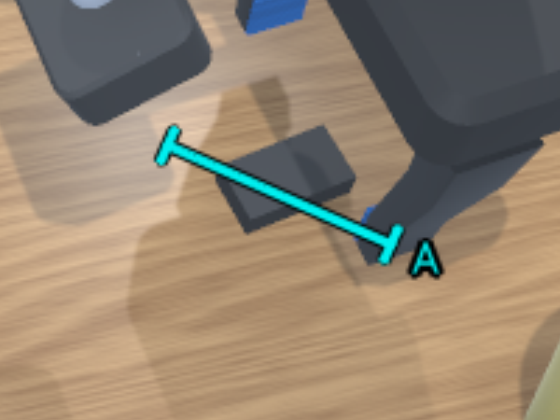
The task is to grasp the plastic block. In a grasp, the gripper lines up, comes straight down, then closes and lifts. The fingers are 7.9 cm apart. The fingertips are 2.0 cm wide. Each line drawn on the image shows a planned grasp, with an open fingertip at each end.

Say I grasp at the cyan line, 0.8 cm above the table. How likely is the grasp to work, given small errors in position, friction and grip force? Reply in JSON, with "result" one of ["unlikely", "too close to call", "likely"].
{"result": "likely"}
